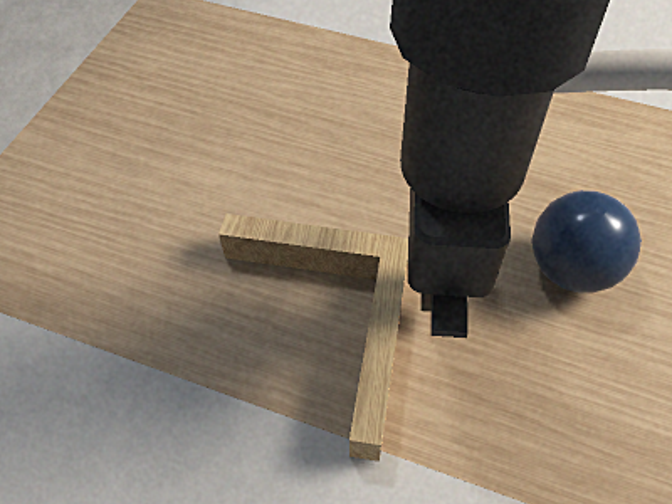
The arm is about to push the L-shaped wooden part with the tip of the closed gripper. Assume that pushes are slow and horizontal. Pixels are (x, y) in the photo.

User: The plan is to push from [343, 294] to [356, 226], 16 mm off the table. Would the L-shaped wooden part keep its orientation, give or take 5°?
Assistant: Yes
